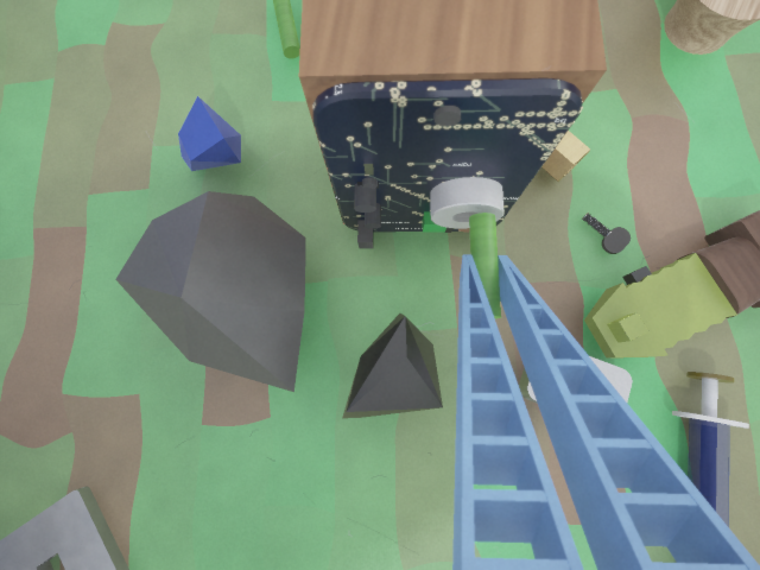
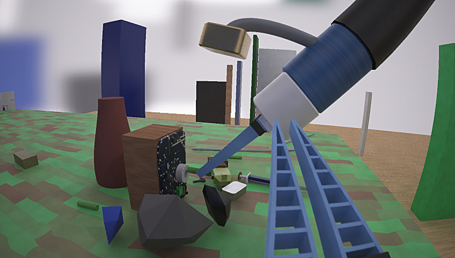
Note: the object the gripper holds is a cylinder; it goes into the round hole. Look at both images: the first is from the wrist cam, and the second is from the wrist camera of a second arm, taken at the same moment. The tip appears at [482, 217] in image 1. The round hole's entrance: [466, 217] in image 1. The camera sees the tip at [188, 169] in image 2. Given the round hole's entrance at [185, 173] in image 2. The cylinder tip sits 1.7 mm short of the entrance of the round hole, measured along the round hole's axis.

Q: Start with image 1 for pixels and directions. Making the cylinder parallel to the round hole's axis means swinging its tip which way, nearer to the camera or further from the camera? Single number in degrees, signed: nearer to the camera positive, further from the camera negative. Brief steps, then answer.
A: If it were straight, the cylinder would be seen about 70° from end-on
It's seen about 70° from end-on
Its rear end leans 70 - 70 = 0°
So: 0
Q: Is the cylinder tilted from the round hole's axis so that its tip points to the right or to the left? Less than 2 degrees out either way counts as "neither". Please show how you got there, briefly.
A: Tip at [482, 217]
20 mm back along its center line: [485, 279]
If it were straight, that would be at [485, 279]
The difference has a component of 0.0 px to the left
At about 3.4 px/mm, that's 0.0 / 3.4 = 0.0 mm
Its rear end leans asin(0.0 / 20) = 0° that way
So: neither
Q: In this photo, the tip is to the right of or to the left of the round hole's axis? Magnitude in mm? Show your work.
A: Tip at [482, 217], round hole at [466, 217]
Gap along the axis ≈ 1.7 mm
Pushed straight in, it lands at [481, 212]
Its miss has a component of 15.2 px to the right
Scale that way ≈ 3.22 px/mm
Offset = 15.2 / 3.22 = 4.7 mm
So: Right, 4.7 mm
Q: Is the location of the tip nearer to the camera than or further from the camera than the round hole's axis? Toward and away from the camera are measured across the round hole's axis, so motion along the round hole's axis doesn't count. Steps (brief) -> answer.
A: Image 1: tip at [482, 217], round hole at [466, 217]
Image 2: tip at [188, 169], round hole at [185, 173]
Let g be the gap along the axis, d the offset away from image 1's camera, and s the offset to the right in image 1
s ≈ 4.7 mm
In image 1 it looks 0.4 mm out along the axis: 0.94 g + 0.34 d - 0.01 s = 0.4
In image 2 it looks -5.7 mm across the axis (down is positive): 0.79 d - 0.62 s = -5.7
Solving: g = 1.8 mm, d = -3.5 mm
So: Nearer
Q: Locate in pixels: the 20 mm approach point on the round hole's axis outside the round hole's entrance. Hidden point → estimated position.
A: [469, 277]
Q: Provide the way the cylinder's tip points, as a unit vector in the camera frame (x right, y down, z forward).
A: [0.01, -0.97, 0.22]
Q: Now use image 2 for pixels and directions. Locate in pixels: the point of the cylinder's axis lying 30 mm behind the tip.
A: [211, 173]
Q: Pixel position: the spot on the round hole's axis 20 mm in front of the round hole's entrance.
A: [200, 176]
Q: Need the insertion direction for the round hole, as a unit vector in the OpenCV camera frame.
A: [-0.96, -0.09, 0.25]
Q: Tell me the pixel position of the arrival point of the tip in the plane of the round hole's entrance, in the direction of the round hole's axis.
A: [187, 169]
